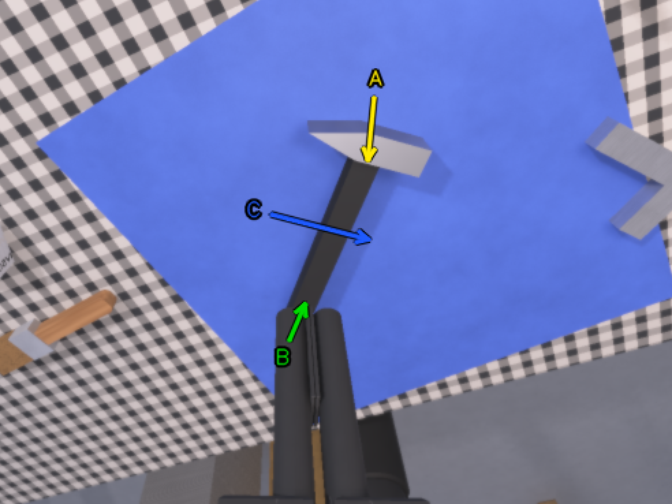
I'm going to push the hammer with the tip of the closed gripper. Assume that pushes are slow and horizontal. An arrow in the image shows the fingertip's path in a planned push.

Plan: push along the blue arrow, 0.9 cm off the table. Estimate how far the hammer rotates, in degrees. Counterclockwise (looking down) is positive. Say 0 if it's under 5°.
33
